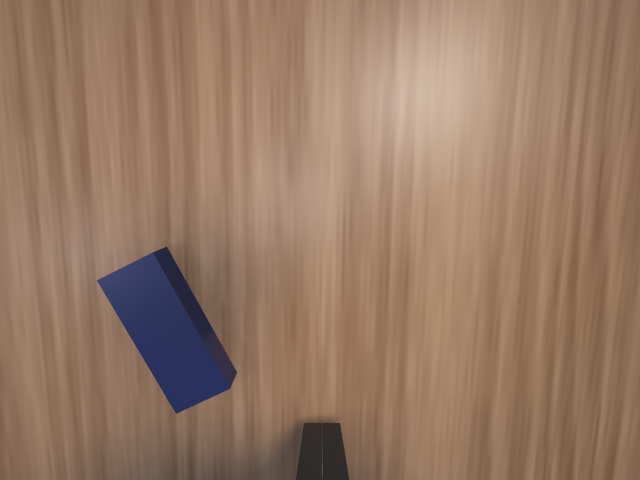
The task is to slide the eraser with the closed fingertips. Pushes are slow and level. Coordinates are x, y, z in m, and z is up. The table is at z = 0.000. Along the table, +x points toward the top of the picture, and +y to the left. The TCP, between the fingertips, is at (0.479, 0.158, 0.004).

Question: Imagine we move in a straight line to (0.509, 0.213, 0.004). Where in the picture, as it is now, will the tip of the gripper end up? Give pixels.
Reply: (157, 363)

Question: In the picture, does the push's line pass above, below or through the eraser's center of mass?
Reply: Below it

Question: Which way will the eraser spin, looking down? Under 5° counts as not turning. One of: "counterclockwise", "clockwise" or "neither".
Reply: clockwise

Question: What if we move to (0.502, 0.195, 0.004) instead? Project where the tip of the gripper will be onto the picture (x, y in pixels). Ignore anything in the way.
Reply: (212, 383)
